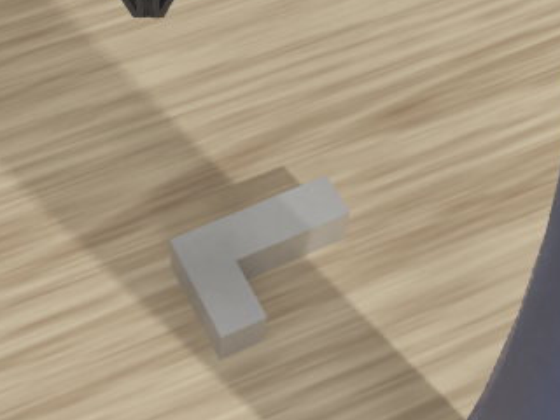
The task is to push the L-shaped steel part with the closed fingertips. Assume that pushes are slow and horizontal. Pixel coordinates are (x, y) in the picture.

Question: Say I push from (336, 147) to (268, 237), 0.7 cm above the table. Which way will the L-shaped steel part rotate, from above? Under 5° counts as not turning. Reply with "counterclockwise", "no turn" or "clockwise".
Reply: clockwise
